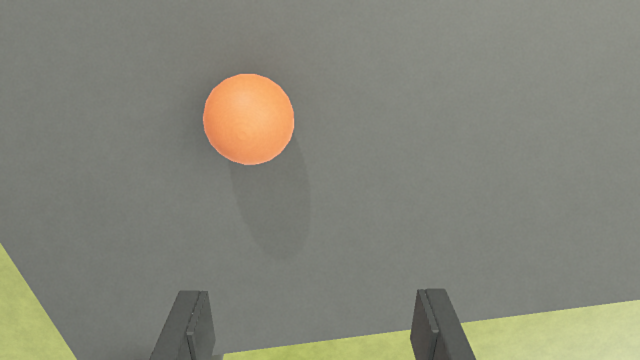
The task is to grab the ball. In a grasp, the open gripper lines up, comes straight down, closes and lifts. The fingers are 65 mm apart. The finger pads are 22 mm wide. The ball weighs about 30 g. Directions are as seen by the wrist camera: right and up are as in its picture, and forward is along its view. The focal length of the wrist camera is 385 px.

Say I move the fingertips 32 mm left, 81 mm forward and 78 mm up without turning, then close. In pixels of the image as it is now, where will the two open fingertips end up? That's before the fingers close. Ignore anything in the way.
(194, 115) and (317, 116)

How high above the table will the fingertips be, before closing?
15 mm

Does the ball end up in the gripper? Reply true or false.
true

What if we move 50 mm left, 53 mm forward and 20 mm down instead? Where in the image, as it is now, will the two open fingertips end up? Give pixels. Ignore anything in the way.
(135, 319) and (277, 317)

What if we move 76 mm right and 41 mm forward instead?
(415, 281) and (565, 280)

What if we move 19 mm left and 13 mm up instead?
(154, 275) and (355, 274)

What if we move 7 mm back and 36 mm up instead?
(206, 206) and (418, 205)

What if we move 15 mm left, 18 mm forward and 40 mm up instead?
(186, 190) and (361, 190)

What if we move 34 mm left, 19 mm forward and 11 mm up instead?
(135, 268) and (310, 267)

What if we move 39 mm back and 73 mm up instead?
(163, 48) and (454, 49)
